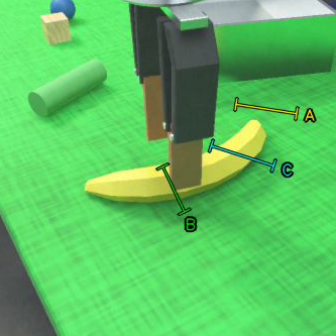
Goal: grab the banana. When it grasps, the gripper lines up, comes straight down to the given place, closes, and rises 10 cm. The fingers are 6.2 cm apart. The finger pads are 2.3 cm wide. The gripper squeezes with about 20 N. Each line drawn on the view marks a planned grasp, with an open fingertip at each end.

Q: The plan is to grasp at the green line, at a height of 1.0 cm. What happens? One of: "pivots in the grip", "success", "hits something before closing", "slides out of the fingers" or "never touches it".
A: success
